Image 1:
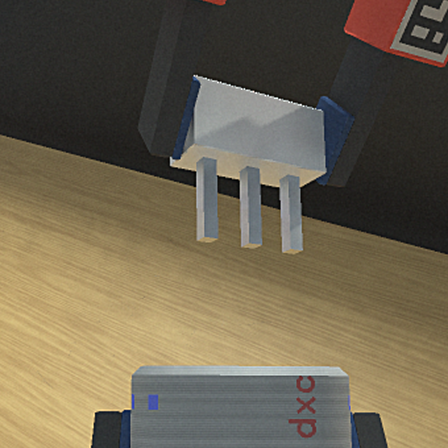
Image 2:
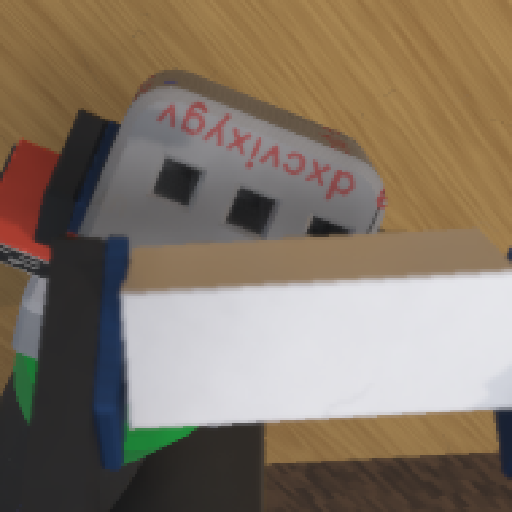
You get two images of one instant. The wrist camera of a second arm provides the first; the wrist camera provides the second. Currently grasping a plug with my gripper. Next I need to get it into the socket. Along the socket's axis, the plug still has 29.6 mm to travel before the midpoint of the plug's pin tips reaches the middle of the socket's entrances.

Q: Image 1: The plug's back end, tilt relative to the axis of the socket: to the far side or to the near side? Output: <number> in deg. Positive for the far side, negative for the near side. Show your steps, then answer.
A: Leading end at [251, 245]
30 mm back along its center line: [248, 129]
If it were straight, that would be at [250, 127]
The difference has a component of 1.7 px to the far side
At about 1.81 px/mm, that's 1.7 / 1.81 = 0.9 mm
Its back end leans asin(0.9 / 30) = 2° that way, so its leading end points to the near side
Answer: +2
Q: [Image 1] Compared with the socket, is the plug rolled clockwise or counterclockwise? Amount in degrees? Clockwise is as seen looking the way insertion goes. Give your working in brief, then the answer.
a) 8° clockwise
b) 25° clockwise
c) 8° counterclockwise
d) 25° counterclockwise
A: Across its leading end, its midline runs from [200, 238] to [298, 252]
Matched to the socket, that would run from [194, 246] to [308, 245]
So it's rolled about 25° counterclockwise
Answer: d
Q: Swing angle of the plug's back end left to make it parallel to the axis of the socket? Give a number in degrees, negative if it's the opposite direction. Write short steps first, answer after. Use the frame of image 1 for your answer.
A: Leading end at [251, 245]
30 mm back along its center line: [248, 129]
If it were straight, that would be at [250, 127]
The difference has a component of 1.7 px left
At about 4.05 px/mm, that's 1.7 / 4.05 = 0.4 mm
Its back end leans asin(0.4 / 30) = 1° that way, so its leading end points right
Answer: -1
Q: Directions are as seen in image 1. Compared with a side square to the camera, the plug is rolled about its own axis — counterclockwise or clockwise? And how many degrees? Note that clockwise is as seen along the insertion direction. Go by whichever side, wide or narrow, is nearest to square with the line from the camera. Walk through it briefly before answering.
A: Across its leading end, its midline runs from [200, 238] to [298, 252]
Square to the camera, that would run from [194, 248] to [310, 243]
So it's rolled about 33° counterclockwise
Answer: counterclockwise, 33°
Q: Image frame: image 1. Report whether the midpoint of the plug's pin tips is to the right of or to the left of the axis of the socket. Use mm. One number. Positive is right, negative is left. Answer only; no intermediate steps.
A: +2.9
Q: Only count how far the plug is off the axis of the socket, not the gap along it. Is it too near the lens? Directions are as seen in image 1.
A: No
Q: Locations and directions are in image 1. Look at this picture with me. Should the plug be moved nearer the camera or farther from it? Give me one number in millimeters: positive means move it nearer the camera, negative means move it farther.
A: +5.1 mm
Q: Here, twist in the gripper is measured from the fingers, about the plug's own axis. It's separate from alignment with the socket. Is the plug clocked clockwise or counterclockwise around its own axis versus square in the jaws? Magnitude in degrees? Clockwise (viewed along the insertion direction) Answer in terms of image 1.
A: counterclockwise, 5°
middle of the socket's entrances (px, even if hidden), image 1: [240, 369]
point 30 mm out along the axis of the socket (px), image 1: [239, 238]
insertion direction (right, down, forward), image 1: [-0.01, 0.99, -0.15]
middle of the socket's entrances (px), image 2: [250, 212]
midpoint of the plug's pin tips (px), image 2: [296, 250]
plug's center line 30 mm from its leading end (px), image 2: [317, 328]
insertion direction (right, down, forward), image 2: [0.01, -0.10, 1.00]
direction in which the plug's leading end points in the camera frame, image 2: [0.00, -0.06, 1.00]
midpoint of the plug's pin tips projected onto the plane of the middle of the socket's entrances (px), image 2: [283, 192]
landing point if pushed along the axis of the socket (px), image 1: [253, 369]
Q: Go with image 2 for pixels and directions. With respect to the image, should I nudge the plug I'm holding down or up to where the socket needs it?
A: down
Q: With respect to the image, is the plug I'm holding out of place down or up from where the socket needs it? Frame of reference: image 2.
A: up
